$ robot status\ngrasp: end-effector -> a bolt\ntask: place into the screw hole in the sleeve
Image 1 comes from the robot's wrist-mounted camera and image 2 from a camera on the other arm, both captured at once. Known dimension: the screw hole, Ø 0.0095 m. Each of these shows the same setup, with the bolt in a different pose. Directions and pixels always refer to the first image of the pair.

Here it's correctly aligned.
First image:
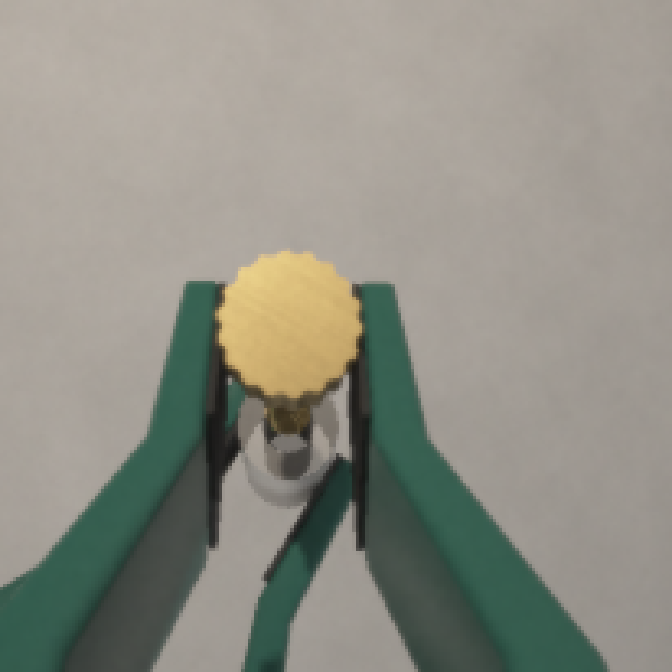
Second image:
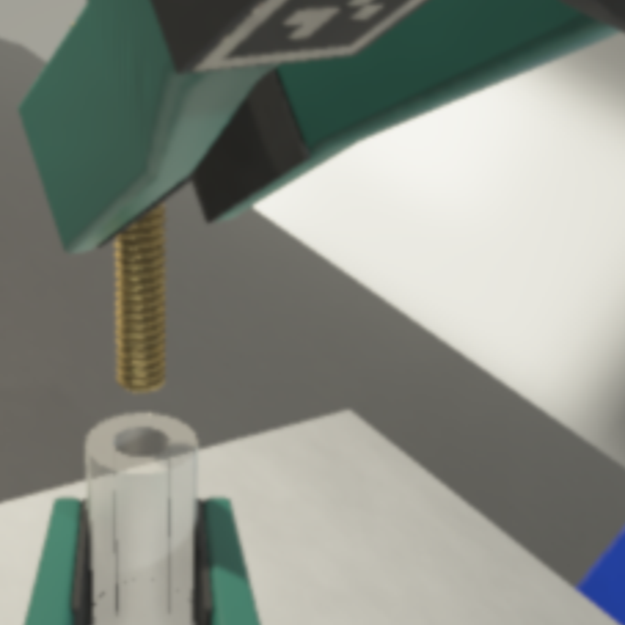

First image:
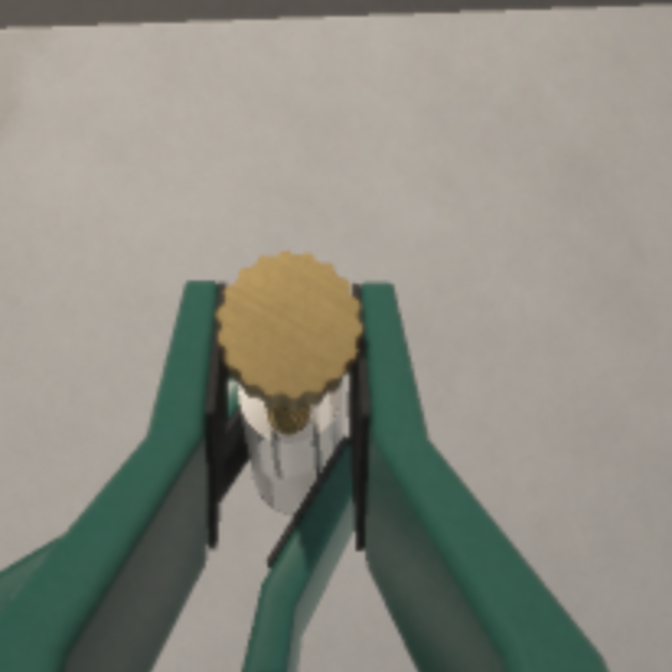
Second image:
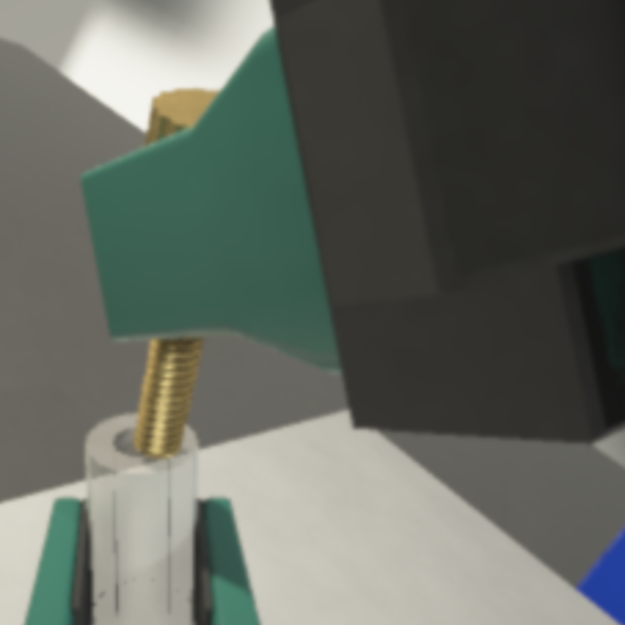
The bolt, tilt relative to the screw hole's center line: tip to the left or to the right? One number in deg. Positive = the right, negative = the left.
-1

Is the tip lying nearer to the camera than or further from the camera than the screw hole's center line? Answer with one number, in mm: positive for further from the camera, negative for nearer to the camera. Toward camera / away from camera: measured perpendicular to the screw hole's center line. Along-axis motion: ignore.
-5

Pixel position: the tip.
(288,411)

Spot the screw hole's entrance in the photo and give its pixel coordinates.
(290,390)

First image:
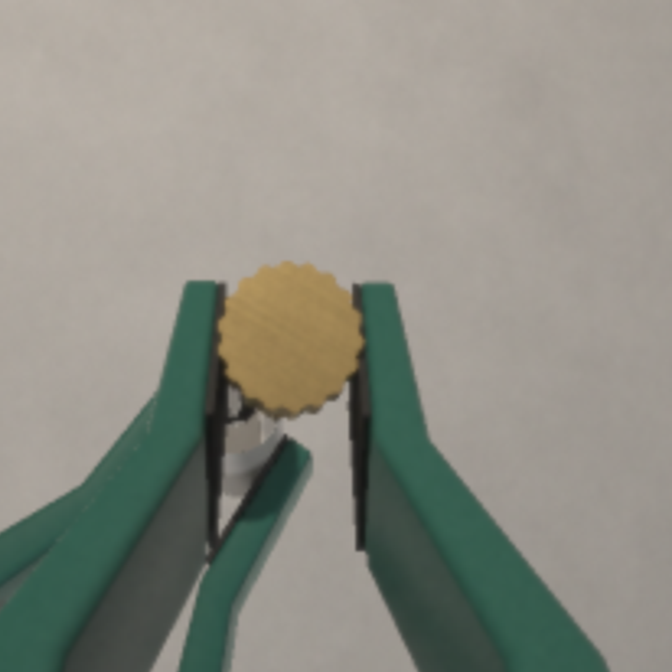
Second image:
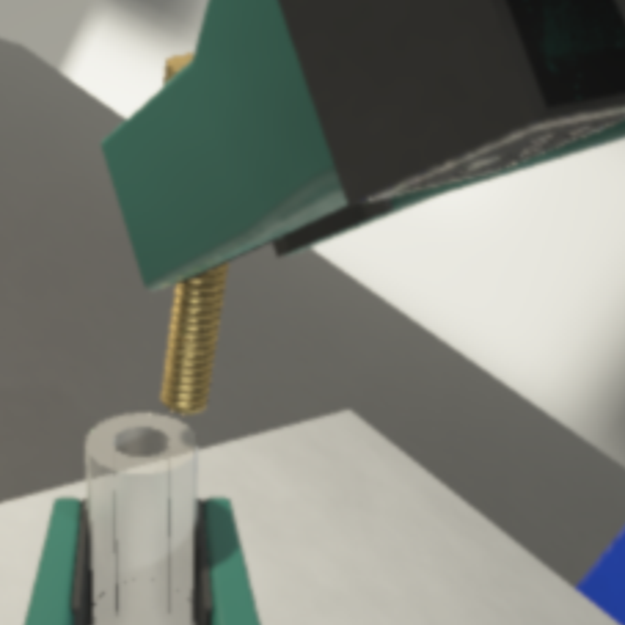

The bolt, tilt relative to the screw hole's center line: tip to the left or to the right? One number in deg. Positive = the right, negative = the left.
-2

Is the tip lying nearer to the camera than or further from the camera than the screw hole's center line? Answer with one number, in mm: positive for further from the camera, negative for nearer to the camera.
-2

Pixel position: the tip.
(276,395)

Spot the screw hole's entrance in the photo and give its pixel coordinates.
(232,399)

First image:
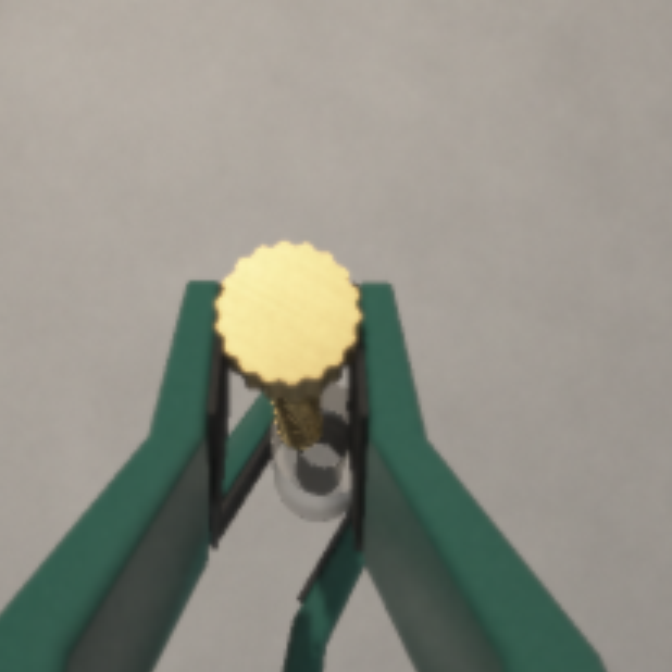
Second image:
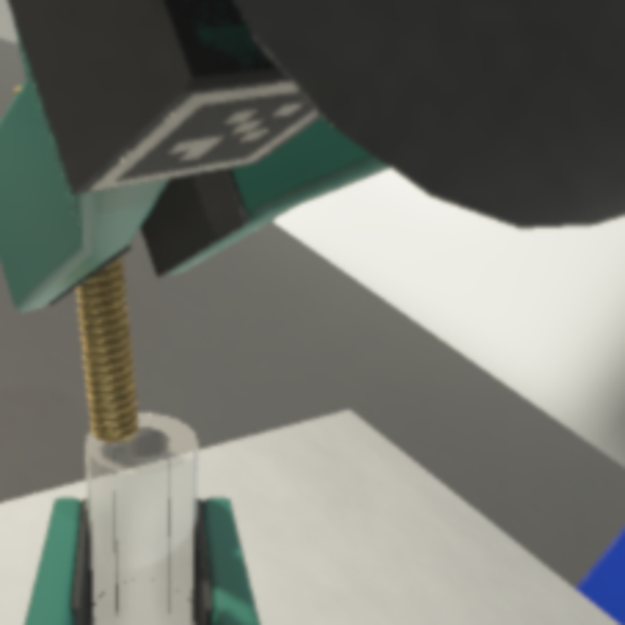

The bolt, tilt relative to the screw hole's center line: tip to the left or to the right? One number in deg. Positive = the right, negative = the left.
+2

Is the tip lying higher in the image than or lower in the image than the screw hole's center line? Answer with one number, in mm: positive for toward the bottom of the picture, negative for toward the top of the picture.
-1

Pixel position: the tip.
(299,427)

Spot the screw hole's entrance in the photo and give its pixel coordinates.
(324,437)

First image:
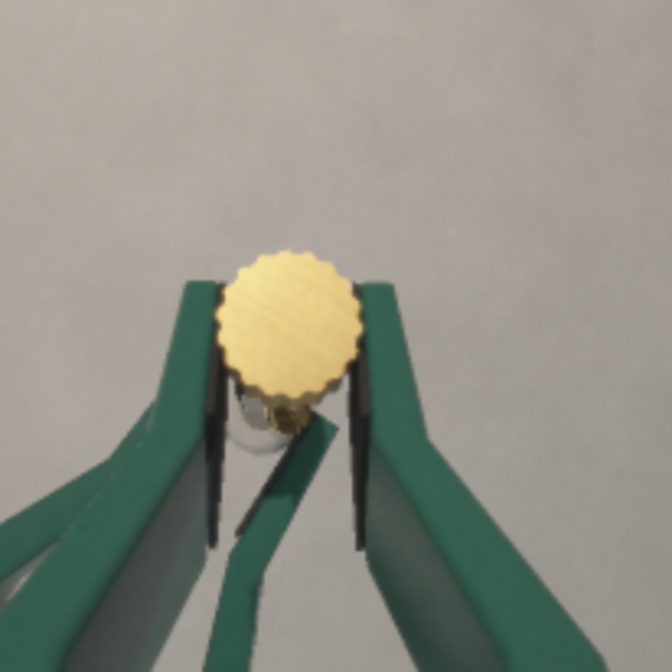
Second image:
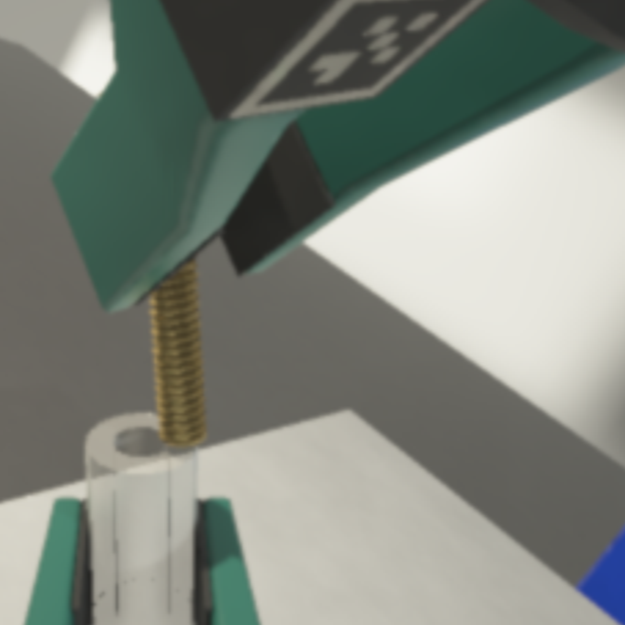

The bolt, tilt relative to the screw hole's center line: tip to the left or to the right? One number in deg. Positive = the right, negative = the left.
0

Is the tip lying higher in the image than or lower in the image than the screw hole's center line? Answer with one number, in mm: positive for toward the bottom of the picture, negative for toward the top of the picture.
+5

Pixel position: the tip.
(288,411)

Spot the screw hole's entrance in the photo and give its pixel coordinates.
(260,384)
